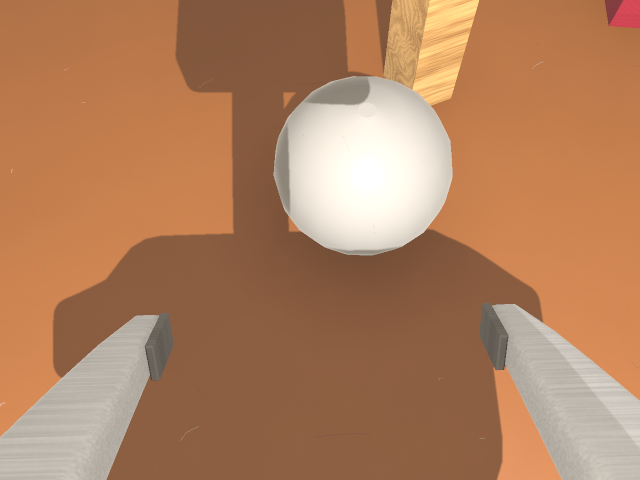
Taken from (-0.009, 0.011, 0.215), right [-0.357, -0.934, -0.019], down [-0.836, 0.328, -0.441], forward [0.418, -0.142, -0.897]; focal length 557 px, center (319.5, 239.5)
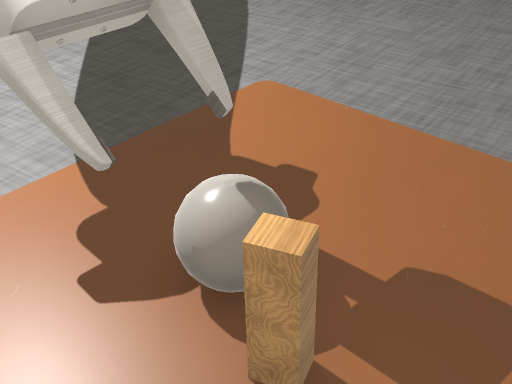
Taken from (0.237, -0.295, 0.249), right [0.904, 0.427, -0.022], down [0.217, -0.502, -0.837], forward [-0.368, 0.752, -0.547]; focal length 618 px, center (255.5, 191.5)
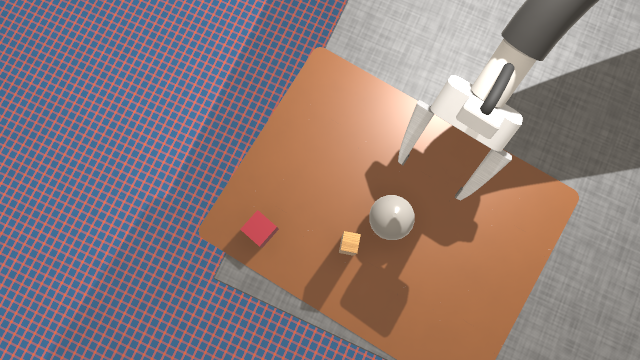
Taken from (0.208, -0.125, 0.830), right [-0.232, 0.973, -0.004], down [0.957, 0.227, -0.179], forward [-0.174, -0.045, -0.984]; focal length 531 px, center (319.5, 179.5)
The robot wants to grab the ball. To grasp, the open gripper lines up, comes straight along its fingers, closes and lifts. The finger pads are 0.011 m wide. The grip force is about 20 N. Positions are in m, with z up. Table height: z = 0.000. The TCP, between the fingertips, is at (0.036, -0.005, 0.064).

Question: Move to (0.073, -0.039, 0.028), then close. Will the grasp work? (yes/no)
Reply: no
